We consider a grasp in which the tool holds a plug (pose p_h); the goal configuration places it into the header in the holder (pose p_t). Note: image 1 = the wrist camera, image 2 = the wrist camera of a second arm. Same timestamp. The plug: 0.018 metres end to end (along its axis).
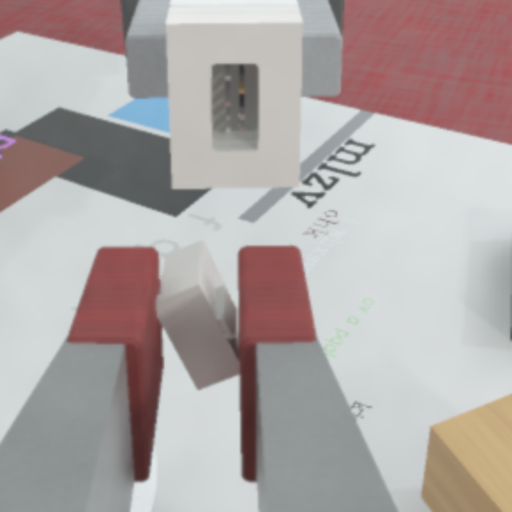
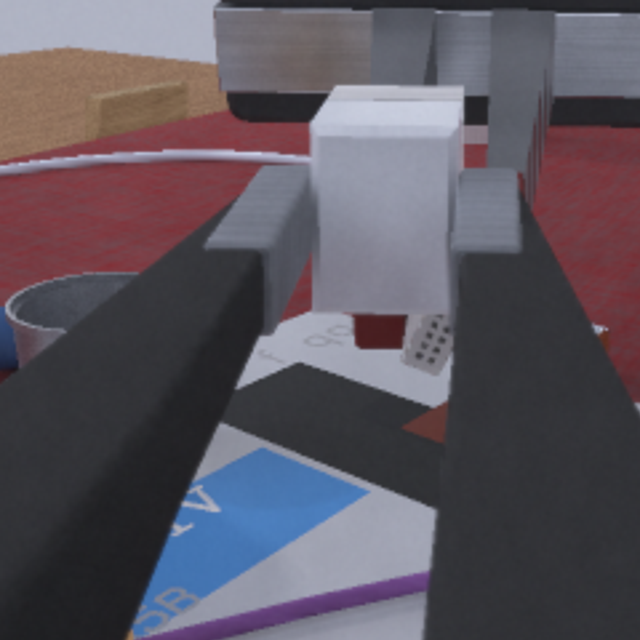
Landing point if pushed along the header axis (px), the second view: (434, 344)
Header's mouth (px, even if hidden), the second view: (399, 169)
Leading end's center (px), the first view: (201, 283)
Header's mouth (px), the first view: (235, 108)
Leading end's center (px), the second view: (435, 337)
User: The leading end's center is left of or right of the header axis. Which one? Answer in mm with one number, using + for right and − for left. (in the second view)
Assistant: 10
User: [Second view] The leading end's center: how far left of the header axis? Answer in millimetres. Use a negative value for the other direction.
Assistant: -10
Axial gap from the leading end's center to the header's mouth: 2 mm
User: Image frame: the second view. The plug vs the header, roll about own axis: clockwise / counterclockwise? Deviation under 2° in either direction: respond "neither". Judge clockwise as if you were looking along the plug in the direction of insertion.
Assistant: Counterclockwise
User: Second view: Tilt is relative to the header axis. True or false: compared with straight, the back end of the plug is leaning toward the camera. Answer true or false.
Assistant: true
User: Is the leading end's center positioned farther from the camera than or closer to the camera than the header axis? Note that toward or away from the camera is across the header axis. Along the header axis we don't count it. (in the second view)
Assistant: Farther
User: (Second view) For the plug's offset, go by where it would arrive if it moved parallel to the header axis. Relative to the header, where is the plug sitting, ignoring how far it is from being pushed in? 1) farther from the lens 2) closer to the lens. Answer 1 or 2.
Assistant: 1
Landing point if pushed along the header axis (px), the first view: (202, 275)
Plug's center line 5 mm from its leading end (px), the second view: (437, 319)
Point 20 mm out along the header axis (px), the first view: (236, 170)
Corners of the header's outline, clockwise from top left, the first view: (210, 64), (259, 63), (259, 151), (211, 151)
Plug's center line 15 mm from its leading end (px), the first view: (198, 328)
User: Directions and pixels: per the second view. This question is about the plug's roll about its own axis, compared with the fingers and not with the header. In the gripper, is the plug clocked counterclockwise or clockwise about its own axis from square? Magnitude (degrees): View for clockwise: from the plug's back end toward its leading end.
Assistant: Counterclockwise, 24°
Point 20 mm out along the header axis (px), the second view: (410, 134)
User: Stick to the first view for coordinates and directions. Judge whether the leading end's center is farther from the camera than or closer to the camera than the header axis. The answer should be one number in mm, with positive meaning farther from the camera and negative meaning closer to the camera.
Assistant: 28
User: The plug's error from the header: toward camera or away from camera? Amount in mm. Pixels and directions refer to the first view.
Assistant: Away from camera, 28 mm.
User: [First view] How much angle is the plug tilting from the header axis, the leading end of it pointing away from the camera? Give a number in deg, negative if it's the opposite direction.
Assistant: 8
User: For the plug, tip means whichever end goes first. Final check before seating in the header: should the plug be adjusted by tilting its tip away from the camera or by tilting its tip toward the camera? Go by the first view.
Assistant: It should be adjusted by tilting its tip 8° toward the camera.
